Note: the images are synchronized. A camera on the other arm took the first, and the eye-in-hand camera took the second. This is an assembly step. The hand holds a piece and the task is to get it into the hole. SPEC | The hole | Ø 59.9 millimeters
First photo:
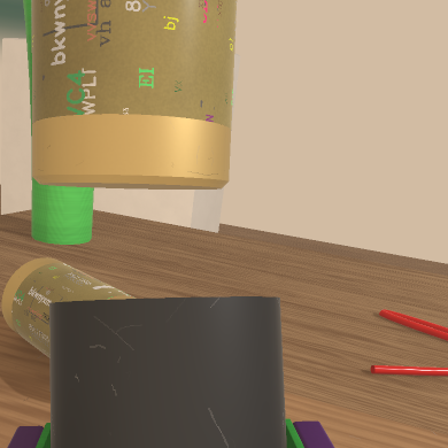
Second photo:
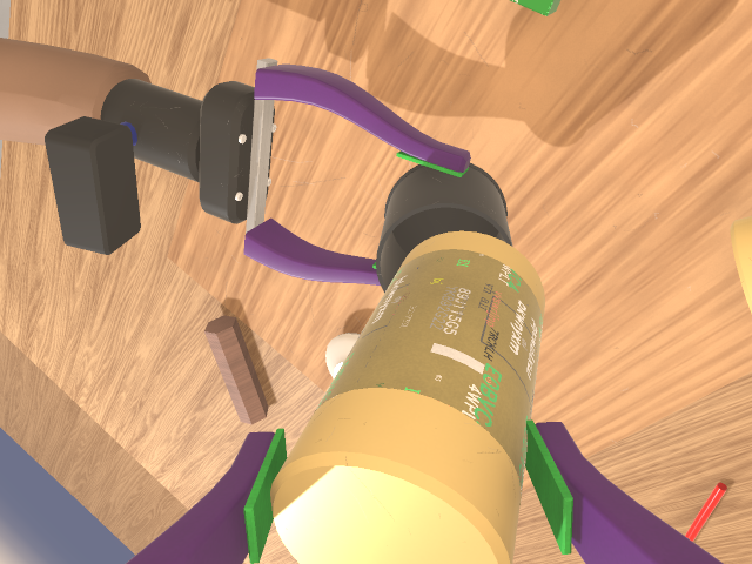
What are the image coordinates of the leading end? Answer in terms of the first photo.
[131, 186]

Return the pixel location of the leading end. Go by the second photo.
[468, 295]

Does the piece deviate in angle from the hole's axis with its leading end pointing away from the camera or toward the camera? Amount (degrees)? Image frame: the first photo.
away, 12 degrees

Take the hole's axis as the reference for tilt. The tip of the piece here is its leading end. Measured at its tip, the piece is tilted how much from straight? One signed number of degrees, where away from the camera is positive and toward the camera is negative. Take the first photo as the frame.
+12°

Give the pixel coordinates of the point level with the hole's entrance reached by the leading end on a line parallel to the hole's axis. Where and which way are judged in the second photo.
[466, 254]

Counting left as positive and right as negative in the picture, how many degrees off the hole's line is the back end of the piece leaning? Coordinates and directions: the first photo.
-3°

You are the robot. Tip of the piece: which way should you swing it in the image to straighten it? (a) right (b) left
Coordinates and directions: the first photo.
a

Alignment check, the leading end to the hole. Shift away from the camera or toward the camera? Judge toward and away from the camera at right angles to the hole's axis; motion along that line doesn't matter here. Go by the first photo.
toward

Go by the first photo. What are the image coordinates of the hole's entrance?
[163, 301]

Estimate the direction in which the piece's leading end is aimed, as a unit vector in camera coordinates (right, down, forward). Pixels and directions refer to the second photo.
[0.30, -0.50, 0.81]

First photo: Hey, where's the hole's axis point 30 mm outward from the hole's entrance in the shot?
[161, 196]

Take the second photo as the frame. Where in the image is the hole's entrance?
[444, 267]

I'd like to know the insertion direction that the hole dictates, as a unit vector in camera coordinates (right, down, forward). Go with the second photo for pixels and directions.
[0.09, -0.51, 0.86]

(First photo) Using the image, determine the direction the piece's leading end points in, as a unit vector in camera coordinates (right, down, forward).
[-0.02, 0.99, 0.13]

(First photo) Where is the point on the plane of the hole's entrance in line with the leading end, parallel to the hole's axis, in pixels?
[133, 302]

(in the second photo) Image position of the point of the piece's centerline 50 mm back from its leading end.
[440, 377]

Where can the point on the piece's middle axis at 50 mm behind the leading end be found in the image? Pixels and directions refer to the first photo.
[134, 13]
